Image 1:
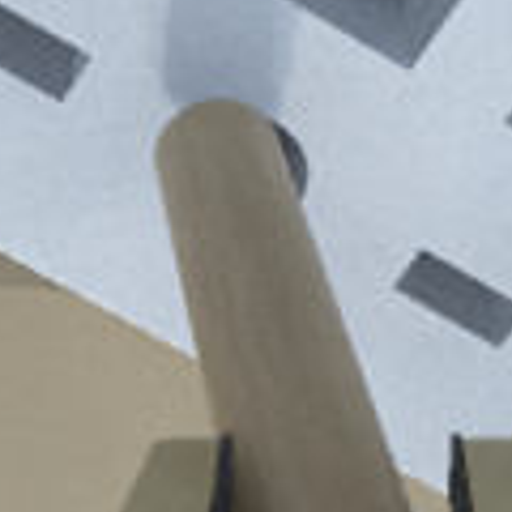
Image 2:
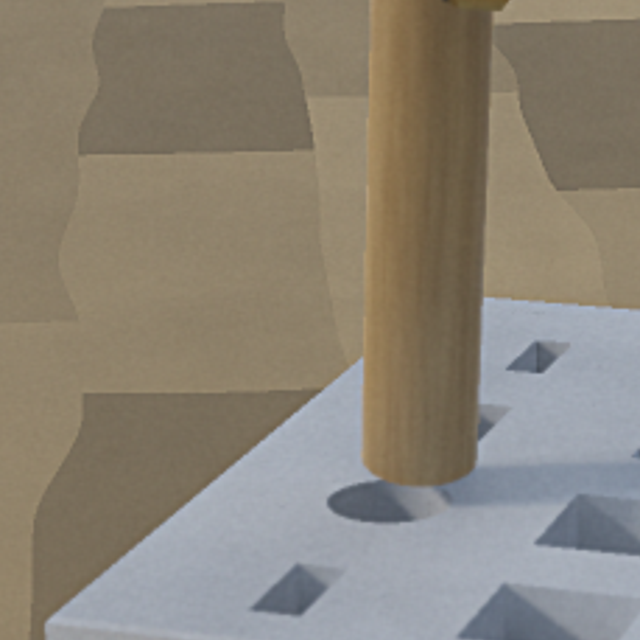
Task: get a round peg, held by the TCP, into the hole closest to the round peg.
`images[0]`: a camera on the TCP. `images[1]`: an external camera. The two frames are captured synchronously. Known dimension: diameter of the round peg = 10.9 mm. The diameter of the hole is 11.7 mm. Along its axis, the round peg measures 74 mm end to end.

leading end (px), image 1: [217, 156]
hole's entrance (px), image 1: [241, 174]
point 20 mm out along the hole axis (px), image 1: [230, 289]
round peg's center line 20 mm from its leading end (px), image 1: [250, 270]
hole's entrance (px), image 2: [389, 501]
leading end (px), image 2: [419, 457]
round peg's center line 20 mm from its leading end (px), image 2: [424, 264]
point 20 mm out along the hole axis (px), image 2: [386, 292]
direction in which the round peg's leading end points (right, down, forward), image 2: [-0.03, 0.93, 0.37]
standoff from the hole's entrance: 3.3 mm
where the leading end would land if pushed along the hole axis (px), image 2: [419, 491]
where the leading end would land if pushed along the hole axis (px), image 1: [219, 139]
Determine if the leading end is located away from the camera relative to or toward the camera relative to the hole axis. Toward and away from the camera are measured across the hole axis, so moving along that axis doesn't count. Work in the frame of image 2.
away
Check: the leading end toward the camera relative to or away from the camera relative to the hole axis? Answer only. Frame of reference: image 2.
away
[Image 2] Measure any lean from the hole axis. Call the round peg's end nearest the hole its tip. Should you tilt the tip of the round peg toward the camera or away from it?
toward
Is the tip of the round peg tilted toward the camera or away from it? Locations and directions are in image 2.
away
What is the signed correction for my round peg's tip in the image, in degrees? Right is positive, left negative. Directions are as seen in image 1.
10°
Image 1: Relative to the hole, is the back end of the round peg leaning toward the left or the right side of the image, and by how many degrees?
Toward the right side, 10 degrees
